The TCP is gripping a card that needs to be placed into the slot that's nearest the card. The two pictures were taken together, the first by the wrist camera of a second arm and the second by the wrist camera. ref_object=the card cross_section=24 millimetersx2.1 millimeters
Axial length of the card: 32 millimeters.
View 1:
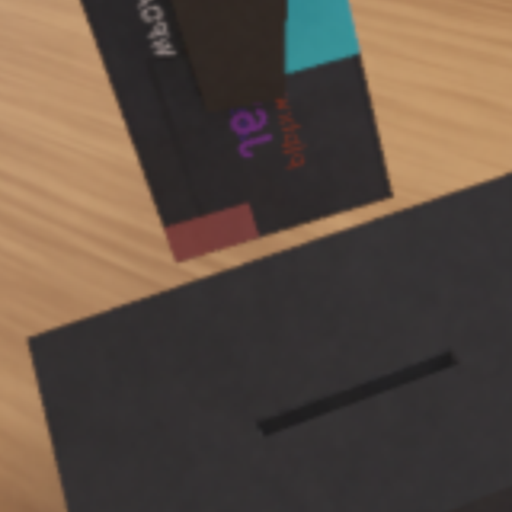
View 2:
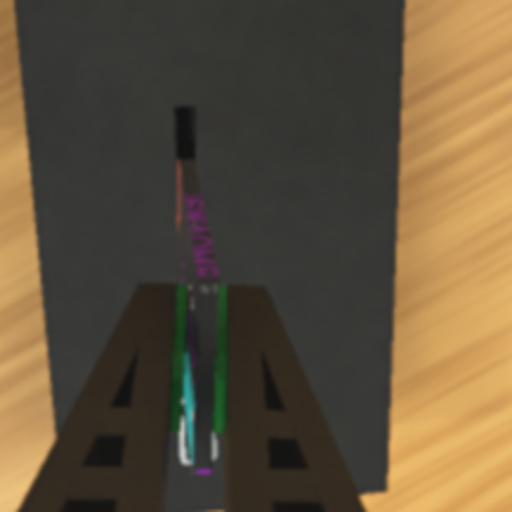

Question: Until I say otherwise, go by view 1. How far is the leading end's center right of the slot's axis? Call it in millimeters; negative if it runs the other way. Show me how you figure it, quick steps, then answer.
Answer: Leading end at (284, 226), slot at (358, 391)
Gap along the axis ≈ 26.5 mm
Pushed straight in, it lands at (339, 410)
Its miss has a component of 23.4 px left
Scale that way ≈ 8.38 px/mm
Offset = 23.4 / 8.38 = 2.8 mm
Answer: -2.8
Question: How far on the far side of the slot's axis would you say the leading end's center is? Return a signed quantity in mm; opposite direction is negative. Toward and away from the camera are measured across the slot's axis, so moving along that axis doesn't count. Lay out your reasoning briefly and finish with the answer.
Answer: View 1: leading end at (284, 226), slot at (358, 391)
View 2: leading end at (184, 240), slot at (187, 179)
Let g be the gap along the axis, d the offset away from view 1's camera, and s the offset to the right in view 1
s ≈ -2.8 mm
In view 1 it looks 19.1 mm out along the axis: 0.78 g + 0.62 d + 0.01 s = 19.1
In view 2 it looks -1.8 mm across the axis (right is positive): 0.97 d - 0.25 s = -1.8
Solving: g = 26.6 mm, d = -2.6 mm
Answer: -2.6
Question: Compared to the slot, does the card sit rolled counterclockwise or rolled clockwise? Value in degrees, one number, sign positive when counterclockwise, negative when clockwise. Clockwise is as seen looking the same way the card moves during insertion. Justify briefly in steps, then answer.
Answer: Across its leading end, its midline runs from (174, 259) to (391, 194)
Matched to the slot, that would run from (175, 263) to (389, 191)
So it's rolled about 3° clockwise
Answer: -3
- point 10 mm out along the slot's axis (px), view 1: (340, 326)
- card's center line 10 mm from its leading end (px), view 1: (260, 144)
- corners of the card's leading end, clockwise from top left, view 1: (173, 254), (389, 189), (394, 198), (176, 264)
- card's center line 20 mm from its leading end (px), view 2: (196, 321)
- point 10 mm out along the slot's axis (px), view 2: (192, 206)
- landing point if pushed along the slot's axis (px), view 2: (173, 163)
